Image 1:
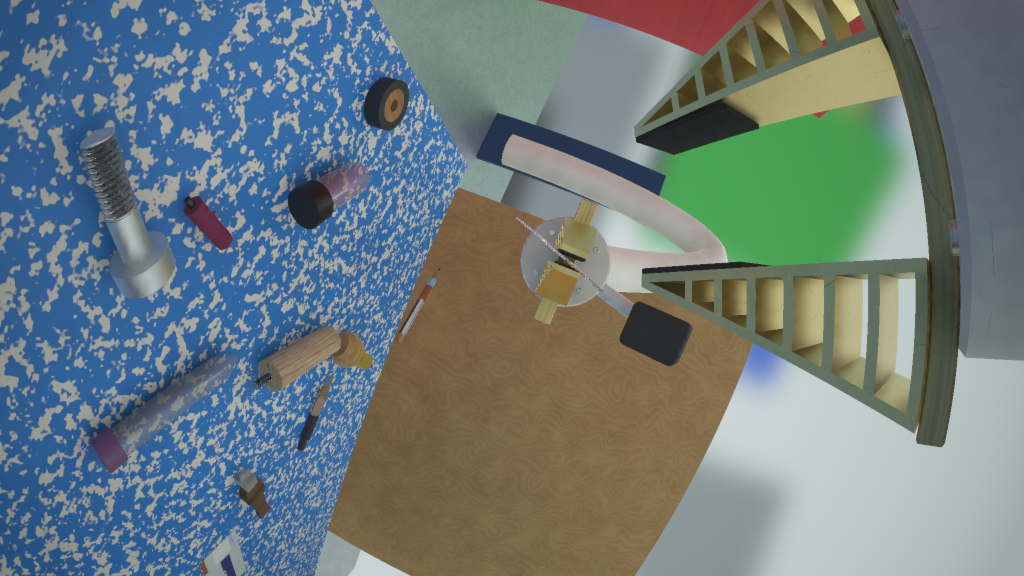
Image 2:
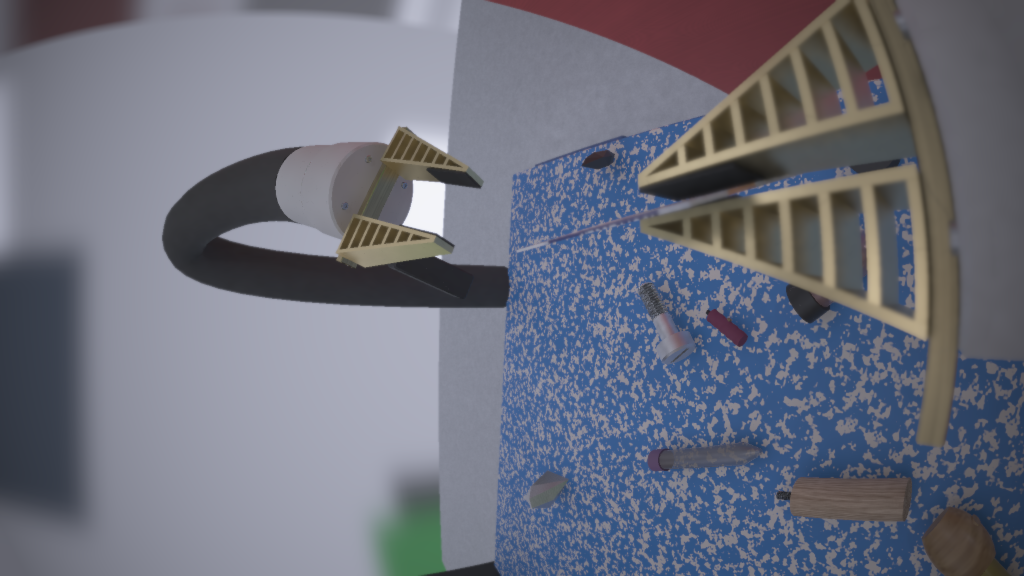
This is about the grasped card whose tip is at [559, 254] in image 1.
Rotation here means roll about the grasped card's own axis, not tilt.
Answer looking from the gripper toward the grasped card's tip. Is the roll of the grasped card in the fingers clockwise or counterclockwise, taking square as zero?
Counterclockwise
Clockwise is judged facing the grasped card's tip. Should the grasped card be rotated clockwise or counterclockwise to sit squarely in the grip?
Counterclockwise
